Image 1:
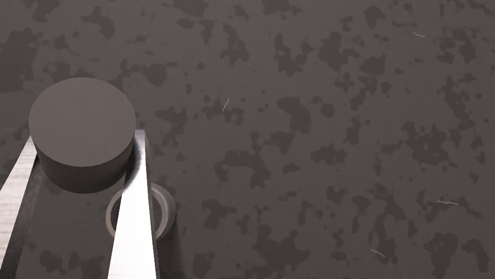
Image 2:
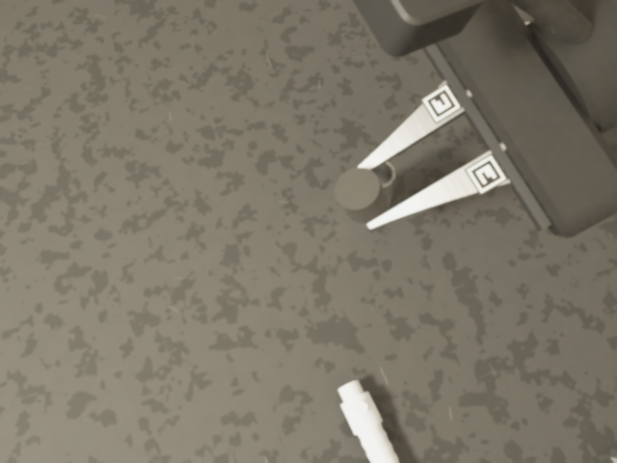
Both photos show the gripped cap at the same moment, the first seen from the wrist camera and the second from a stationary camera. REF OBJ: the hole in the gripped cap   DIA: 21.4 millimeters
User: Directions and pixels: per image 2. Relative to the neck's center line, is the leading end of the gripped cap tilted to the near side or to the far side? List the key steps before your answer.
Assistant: Leading end at (366, 203)
20 mm back along its center line: (358, 189)
If it were straight, that would be at (369, 188)
The difference has a component of 3.1 px to the near side
At about 1.6 px/mm, that's 3.1 / 1.6 = 1.9 mm
Its back end leans asin(1.9 / 20) = 5° that way, so its leading end points to the far side
=> Far side
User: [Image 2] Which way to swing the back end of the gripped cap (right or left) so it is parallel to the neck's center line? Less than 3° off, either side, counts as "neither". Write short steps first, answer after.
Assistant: Leading end at (366, 203)
20 mm back along its center line: (358, 189)
If it were straight, that would be at (369, 188)
The difference has a component of 11.1 px left
At about 1.78 px/mm, that's 11.1 / 1.78 = 6.2 mm
Its back end leans asin(6.2 / 20) = 18° that way, so its leading end points right
=> Right
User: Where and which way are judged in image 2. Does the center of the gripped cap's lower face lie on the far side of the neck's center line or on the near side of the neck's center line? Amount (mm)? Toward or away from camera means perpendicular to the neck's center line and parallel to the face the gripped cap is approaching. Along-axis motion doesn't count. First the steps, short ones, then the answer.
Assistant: Leading end at (366, 203), neck at (379, 172)
Gap along the axis ≈ 4.3 mm
Pushed straight on, it lands at (365, 206)
Its miss has a component of 35.7 px to the near side
Scale that way ≈ 1.48 px/mm
Offset = 35.7 / 1.48 = 24.1 mm
=> 24.1 mm to the near side
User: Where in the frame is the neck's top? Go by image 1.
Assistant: (136, 215)
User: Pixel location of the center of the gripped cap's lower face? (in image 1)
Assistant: (87, 153)
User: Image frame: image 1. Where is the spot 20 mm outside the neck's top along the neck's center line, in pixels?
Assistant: (129, 218)
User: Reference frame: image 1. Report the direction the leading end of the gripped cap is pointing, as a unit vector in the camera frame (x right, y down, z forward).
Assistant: [-0.30, 0.42, 0.86]
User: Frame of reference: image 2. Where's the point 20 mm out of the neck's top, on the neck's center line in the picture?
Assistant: (383, 157)
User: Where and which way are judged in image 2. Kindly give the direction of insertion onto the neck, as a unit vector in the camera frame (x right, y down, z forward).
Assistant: [0.00, 0.38, 0.93]
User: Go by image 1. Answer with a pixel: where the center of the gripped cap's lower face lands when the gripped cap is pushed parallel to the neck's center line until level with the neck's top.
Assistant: (90, 154)
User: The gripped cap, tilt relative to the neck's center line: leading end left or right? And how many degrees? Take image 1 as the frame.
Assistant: 9° left
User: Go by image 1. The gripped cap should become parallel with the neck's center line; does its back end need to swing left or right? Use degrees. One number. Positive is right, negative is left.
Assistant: -9
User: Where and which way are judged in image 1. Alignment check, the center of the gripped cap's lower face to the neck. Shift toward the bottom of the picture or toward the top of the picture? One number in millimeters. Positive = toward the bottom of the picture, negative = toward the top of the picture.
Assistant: 19.2
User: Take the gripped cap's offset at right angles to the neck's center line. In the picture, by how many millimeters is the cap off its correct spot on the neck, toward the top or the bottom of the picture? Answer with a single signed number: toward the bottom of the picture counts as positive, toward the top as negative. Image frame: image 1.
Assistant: -19.2 mm
